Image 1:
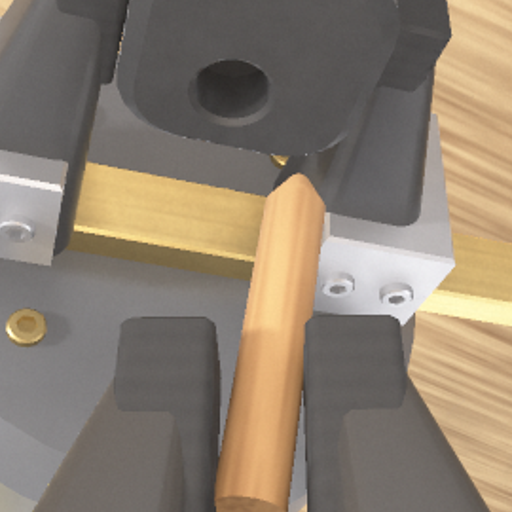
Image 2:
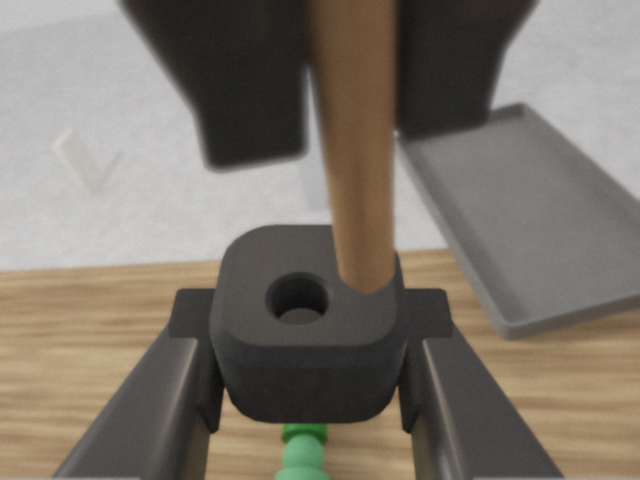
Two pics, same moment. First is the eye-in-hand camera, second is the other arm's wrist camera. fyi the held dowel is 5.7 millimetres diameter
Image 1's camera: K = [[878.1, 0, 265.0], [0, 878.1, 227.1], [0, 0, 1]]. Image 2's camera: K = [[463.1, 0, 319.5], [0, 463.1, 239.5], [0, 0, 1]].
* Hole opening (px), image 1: [232, 93]
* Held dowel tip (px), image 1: [299, 180]
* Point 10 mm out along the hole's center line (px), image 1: [229, 168]
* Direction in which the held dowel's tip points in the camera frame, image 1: [0.14, -0.78, 0.61]
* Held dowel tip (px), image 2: [368, 287]
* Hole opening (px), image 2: [299, 297]
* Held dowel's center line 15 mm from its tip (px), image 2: [360, 183]
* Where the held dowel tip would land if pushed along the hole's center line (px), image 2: [364, 321]
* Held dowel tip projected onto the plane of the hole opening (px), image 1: [297, 135]
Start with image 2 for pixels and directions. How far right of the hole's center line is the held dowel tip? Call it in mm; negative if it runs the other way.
7.9
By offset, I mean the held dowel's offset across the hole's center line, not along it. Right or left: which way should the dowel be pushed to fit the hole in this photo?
It should be pushed to the left.
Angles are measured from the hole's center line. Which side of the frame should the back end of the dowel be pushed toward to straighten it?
Right
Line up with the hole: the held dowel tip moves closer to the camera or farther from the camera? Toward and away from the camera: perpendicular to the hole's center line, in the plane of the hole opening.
Farther
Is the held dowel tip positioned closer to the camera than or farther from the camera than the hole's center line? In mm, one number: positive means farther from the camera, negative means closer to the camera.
-3.2
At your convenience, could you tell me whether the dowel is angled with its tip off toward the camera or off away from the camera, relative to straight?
Away
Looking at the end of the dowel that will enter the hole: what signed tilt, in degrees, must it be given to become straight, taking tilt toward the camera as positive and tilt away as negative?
5°
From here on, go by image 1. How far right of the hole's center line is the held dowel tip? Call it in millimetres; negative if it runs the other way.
6.4
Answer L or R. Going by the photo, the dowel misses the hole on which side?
R
